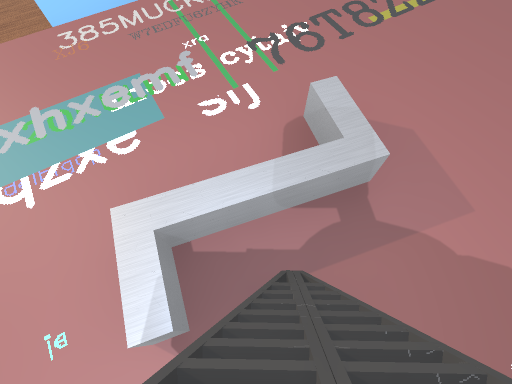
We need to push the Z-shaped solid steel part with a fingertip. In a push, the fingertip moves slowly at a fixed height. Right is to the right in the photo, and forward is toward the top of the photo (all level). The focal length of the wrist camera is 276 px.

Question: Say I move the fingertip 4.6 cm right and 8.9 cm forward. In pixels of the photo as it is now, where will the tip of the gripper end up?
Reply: [364, 120]

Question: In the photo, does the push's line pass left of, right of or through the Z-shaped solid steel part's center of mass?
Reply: Right of it

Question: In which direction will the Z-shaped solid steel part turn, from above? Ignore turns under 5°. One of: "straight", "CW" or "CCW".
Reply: CCW

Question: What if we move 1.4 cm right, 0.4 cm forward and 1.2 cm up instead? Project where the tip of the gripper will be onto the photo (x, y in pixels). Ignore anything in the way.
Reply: [331, 274]

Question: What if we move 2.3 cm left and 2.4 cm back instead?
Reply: [234, 359]

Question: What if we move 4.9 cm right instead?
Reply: [410, 290]

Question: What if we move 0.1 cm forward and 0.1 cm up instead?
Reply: [291, 288]
